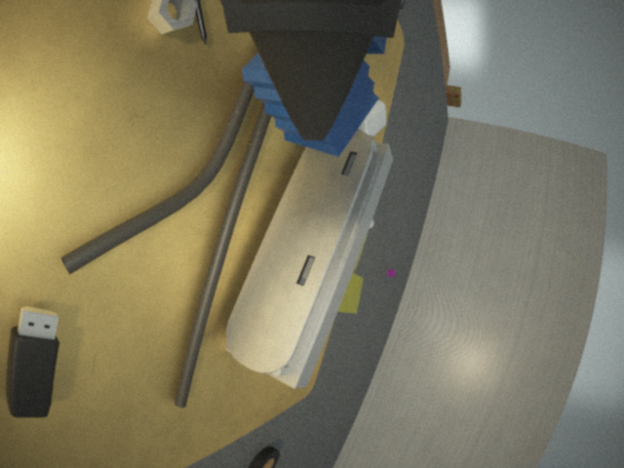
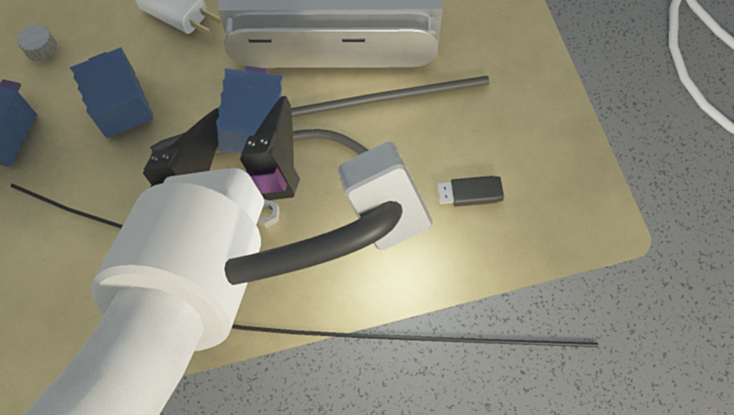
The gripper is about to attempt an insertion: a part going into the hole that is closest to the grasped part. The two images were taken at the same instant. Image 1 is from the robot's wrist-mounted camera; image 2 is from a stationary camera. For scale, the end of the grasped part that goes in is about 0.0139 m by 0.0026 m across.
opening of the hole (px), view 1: x=349, y=163
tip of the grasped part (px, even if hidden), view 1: x=339, y=136
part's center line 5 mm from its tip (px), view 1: x=336, y=130
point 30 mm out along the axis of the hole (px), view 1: x=332, y=129
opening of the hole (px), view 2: x=260, y=40
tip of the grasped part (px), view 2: x=255, y=68
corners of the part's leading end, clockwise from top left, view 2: x=246, y=65, x=265, y=68, x=265, y=70, x=246, y=67
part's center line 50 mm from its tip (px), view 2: x=247, y=132
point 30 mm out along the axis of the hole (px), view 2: x=257, y=77
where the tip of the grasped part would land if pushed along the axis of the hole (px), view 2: x=258, y=39
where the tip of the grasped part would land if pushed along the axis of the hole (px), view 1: x=352, y=162
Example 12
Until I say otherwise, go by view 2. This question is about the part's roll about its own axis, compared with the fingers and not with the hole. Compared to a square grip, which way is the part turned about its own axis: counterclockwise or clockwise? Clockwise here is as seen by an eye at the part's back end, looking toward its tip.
clockwise
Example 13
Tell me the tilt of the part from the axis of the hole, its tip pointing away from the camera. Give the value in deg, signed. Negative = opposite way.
0
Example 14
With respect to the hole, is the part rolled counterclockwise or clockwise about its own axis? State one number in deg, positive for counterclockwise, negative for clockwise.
-10
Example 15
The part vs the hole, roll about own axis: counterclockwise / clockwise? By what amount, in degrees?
clockwise, 10 degrees
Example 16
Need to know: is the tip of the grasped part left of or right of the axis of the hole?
left
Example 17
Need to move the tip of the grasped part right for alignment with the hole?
yes
